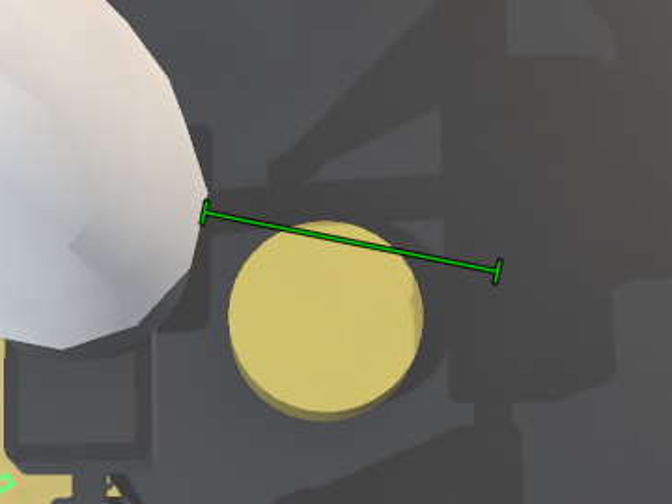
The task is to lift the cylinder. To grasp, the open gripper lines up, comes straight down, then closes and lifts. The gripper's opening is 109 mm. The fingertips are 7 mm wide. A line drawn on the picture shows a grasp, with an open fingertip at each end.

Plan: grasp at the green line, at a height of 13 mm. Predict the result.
It slips out as the fingers close.
